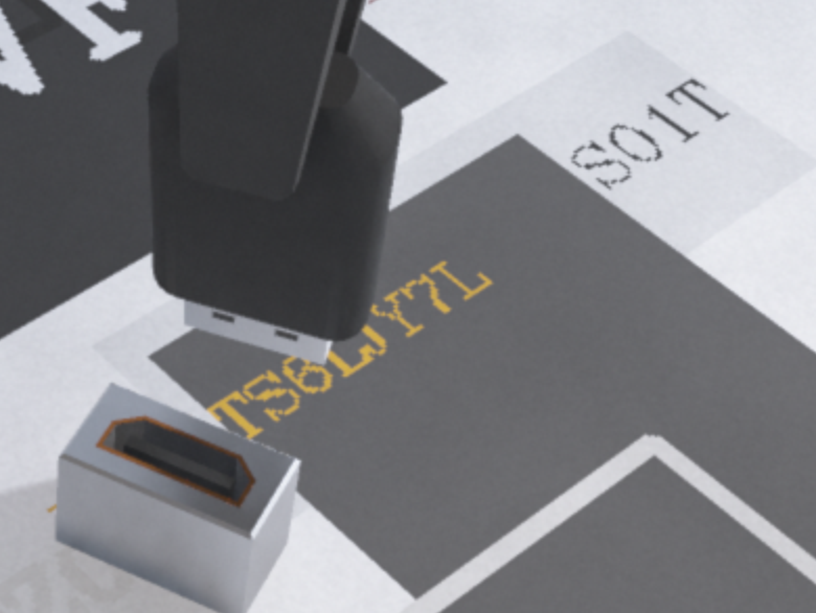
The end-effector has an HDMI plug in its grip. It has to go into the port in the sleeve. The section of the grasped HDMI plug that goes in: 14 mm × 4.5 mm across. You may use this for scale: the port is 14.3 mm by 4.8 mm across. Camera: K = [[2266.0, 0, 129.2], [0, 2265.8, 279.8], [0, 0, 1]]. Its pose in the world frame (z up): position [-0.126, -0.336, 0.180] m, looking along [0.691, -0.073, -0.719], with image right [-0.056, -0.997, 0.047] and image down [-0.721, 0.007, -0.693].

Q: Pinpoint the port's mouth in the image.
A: (180, 456)

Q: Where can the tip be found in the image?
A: (260, 326)

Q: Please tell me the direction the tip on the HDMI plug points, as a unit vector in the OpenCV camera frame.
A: [0.02, 0.46, 0.89]

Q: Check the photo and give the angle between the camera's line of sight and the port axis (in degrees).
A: 40

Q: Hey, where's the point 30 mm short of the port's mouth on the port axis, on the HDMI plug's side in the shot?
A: (202, 233)

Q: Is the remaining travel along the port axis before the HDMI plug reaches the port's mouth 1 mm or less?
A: no

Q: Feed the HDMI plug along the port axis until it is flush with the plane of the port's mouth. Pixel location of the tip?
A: (253, 378)

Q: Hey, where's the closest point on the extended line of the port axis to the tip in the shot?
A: (185, 403)

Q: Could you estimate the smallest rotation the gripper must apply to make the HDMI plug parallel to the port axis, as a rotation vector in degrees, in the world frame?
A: [5, 16, 0]

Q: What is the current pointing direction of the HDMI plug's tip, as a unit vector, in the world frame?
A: [0.28, -0.08, -0.96]

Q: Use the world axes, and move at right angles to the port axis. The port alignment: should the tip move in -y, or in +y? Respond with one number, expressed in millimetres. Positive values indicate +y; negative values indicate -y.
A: 8.0

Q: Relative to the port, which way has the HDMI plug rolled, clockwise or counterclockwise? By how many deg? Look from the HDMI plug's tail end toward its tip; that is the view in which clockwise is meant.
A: 9° counterclockwise

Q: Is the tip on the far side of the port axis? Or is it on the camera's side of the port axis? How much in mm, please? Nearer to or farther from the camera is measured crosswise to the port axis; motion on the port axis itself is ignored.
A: 10.9 mm to the far side

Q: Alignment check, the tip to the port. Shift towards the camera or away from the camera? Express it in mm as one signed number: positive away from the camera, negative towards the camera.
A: -10.9

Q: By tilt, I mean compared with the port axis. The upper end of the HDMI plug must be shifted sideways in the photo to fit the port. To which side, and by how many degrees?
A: Right, 2°

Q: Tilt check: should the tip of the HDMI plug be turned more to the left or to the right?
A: left

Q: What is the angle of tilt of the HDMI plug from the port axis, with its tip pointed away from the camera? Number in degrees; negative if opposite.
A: 17

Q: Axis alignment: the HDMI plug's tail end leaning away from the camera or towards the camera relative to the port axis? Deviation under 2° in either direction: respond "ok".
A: towards
